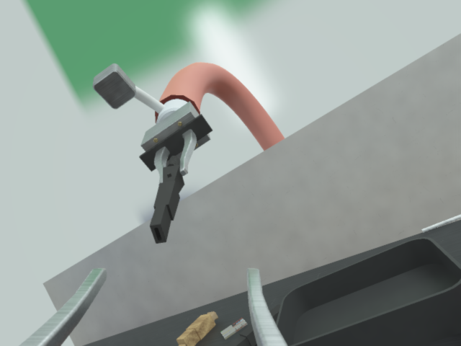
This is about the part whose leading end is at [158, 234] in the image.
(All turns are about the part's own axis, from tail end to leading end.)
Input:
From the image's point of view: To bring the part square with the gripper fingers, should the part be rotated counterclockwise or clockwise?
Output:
Counterclockwise
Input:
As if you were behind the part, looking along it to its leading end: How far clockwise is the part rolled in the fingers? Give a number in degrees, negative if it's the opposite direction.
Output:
-23.0
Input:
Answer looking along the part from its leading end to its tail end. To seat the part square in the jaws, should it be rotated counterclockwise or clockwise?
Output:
Counterclockwise
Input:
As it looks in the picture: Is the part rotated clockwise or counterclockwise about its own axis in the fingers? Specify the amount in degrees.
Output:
Clockwise, 23.0 degrees
